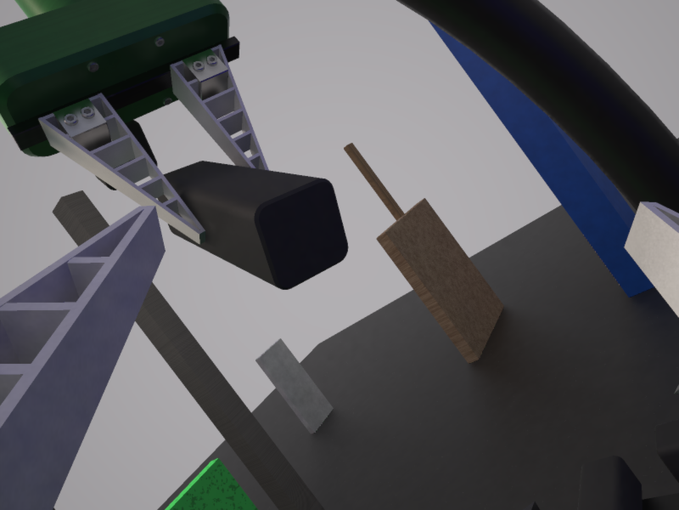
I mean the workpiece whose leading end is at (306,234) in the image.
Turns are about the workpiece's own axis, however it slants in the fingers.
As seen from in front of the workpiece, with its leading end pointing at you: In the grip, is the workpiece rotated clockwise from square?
Yes

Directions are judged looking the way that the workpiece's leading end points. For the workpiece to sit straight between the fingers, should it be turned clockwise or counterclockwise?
Clockwise

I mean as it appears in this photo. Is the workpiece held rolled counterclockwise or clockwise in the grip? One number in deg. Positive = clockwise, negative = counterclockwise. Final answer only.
6

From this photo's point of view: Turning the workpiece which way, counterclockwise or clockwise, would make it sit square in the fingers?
Counterclockwise
